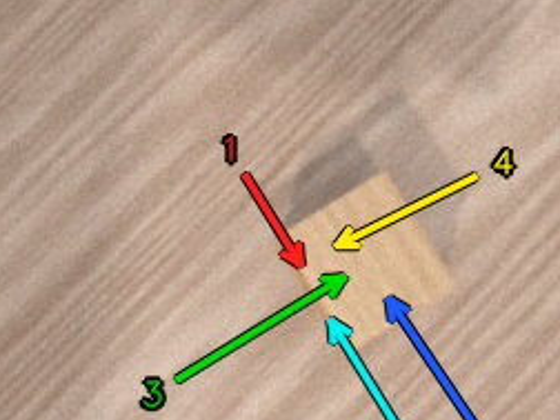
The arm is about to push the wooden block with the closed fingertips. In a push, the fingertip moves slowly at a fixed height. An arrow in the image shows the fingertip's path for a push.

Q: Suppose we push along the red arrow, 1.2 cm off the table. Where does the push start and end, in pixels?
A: From (245, 175) to (300, 264)

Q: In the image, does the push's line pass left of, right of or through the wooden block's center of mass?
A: Left of it

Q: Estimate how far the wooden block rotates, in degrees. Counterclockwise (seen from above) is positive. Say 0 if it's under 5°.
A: 30
